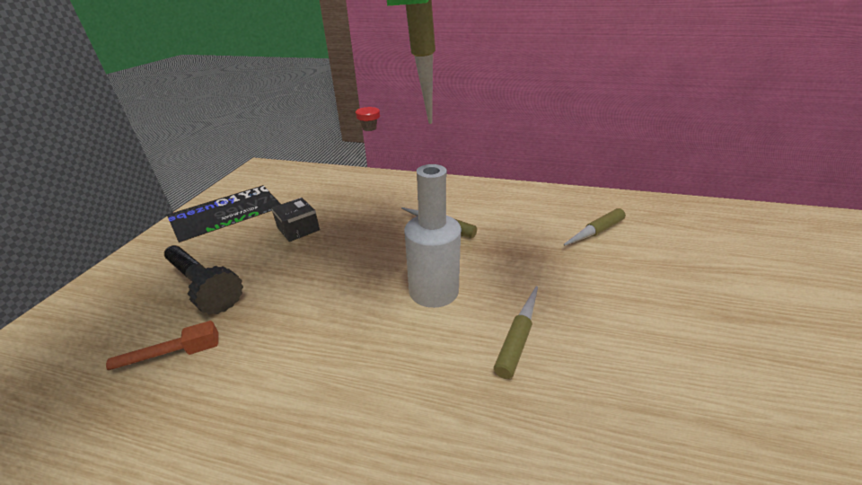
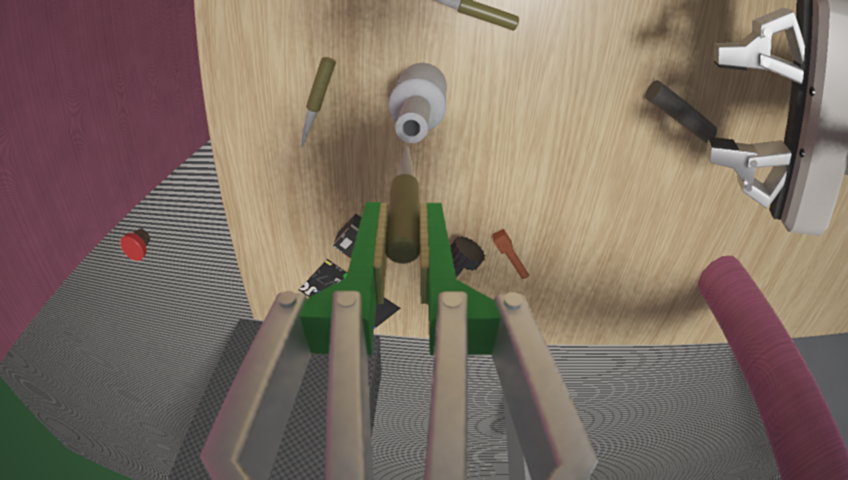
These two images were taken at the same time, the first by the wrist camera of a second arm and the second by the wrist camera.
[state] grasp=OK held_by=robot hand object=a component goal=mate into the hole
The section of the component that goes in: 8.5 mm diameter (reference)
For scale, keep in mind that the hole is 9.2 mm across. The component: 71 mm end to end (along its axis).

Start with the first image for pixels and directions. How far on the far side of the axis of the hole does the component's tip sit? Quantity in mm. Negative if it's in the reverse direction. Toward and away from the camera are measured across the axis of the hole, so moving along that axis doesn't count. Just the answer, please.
-0.1
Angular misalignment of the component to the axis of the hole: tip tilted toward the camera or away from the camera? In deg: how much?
away, 3.6°
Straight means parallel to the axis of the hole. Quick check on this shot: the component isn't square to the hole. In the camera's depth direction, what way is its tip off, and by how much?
Away from the camera, 3.6°
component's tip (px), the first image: (430, 123)
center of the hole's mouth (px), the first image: (431, 170)
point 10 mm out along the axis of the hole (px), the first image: (431, 152)
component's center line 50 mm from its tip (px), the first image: (418, 5)
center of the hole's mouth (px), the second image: (411, 128)
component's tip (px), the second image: (406, 147)
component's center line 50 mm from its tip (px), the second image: (403, 212)
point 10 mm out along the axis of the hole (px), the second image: (409, 135)
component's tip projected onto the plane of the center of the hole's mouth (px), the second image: (411, 128)
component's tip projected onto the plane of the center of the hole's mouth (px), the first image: (431, 170)
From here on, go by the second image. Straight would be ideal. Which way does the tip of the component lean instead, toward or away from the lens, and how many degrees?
Toward the lens, 2.4°
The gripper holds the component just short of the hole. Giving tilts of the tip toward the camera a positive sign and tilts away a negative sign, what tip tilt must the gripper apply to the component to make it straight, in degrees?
-2.4°
